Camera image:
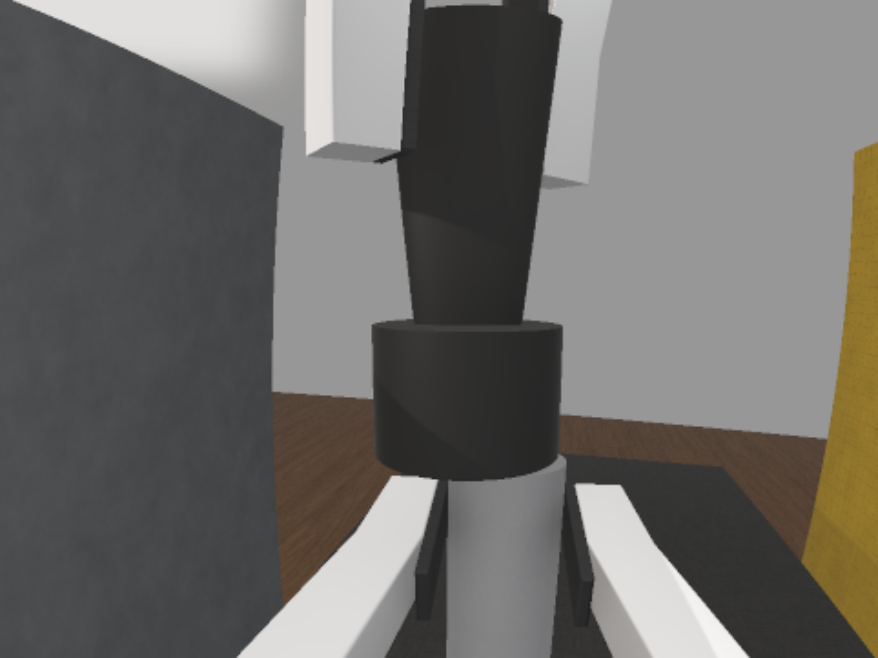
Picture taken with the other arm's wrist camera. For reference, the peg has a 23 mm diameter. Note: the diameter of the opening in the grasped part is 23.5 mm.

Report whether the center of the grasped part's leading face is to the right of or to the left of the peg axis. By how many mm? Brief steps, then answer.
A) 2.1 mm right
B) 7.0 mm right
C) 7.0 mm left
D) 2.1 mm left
Leading end at (466, 452), peg at (507, 458)
Gap along the axis ≈ 7.9 mm
Pushed straight on, it lands at (465, 501)
Its miss has a component of 40.0 px to the left
Scale that way ≈ 5.71 px/mm
Offset = 40.0 / 5.71 = 7.0 mm
Answer: C
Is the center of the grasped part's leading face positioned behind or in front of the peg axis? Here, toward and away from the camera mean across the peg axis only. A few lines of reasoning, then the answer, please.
Leading end at (466, 452), peg at (507, 458)
Gap along the axis ≈ 7.9 mm
Pushed straight on, it lands at (465, 501)
Its miss has a component of 44.3 px toward the viewer
Scale that way ≈ 1.71 px/mm
Offset = 44.3 / 1.71 = 25.9 mm
Answer: in front
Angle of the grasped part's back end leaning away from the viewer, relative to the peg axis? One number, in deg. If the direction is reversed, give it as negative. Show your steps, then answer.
If it were straight, the grasped part would be seen about 75° from end-on
It's seen about 74° from end-on
Its back end leans 75 - 74 = 1° toward the viewer, so its leading end points away from the viewer
Answer: -1
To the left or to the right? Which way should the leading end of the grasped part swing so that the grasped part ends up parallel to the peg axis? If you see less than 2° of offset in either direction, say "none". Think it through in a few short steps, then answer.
Leading end at (466, 452)
50 mm back along its center line: (470, 117)
If it were straight, that would be at (478, 119)
The difference has a component of 8.1 px to the left
At about 6.9 px/mm, that's 8.1 / 6.9 = 1.2 mm
Its back end leans asin(1.2 / 50) = 1° that way, so its leading end points to the right
Answer: none
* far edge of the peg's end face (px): (506, 443)
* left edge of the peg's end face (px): (449, 456)
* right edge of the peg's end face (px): (566, 460)
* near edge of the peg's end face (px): (508, 475)
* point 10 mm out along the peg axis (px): (510, 407)
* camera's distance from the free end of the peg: 12.1 cm
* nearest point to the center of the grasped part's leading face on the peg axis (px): (509, 418)
